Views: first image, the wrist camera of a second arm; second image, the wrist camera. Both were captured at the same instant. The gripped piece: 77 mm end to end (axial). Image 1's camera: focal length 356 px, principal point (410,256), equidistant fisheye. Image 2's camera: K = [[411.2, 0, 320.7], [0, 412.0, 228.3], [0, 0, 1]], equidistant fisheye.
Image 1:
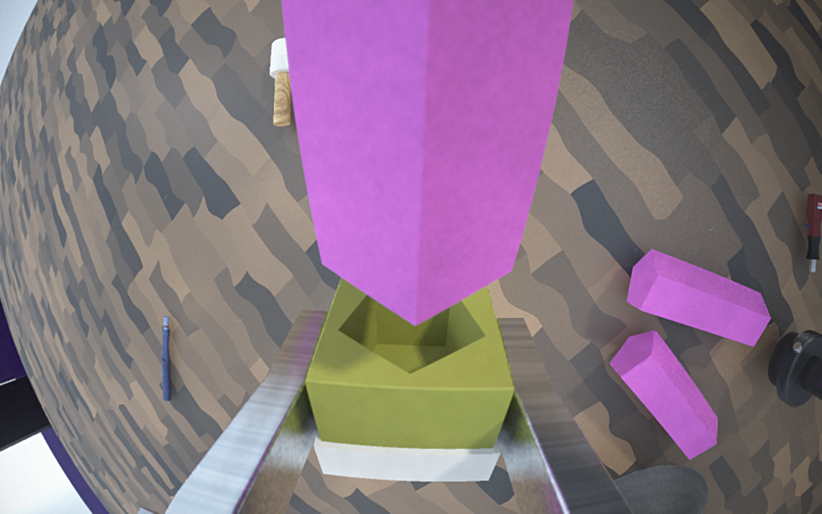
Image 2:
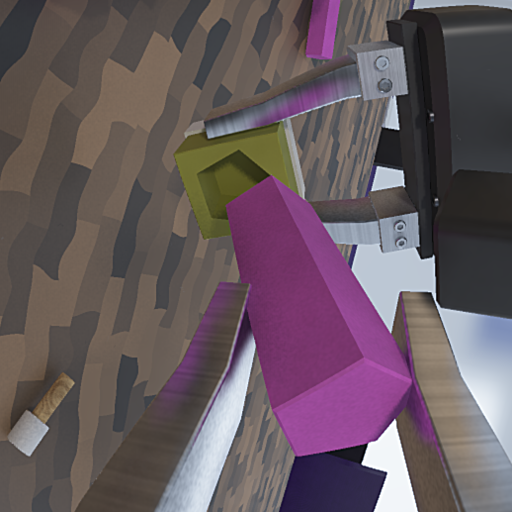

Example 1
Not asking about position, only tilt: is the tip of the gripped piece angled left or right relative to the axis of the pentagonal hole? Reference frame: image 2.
left

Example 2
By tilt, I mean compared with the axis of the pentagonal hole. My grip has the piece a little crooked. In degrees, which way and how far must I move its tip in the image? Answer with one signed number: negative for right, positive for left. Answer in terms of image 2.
-14°

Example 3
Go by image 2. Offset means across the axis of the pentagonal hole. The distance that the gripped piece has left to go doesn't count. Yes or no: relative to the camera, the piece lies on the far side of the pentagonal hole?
No

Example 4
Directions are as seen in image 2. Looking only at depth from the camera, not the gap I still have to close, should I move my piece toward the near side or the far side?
Toward the far side.

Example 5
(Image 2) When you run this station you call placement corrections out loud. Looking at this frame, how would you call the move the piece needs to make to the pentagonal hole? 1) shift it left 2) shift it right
1

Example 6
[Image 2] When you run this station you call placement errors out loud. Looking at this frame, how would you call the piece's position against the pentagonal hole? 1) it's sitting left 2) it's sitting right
2

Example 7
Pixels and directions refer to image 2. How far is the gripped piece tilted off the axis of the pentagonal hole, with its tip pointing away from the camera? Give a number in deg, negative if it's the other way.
7

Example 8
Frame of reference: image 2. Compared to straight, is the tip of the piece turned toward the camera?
No
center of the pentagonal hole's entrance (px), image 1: (412,319)
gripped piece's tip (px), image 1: (417,249)
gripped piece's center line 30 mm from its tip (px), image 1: (425,39)
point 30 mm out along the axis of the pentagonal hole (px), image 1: (417,187)
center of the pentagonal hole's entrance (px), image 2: (236,190)
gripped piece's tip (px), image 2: (267,216)
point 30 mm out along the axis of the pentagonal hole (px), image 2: (221,233)
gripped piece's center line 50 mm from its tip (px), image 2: (308,318)
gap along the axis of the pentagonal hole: 25.0 mm
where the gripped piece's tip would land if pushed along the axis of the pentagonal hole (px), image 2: (274,182)
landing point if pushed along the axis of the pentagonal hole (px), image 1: (412,366)
